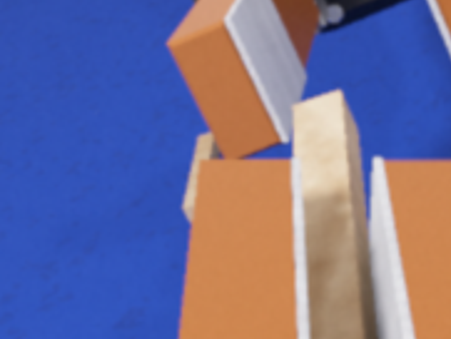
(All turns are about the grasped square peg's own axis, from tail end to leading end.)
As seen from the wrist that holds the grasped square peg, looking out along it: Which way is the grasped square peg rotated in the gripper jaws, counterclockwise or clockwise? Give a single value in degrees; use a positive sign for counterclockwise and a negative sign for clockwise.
23
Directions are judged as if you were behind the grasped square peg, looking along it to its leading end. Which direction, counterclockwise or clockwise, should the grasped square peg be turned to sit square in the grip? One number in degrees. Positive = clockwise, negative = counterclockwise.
23
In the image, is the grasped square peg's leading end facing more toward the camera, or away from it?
Away
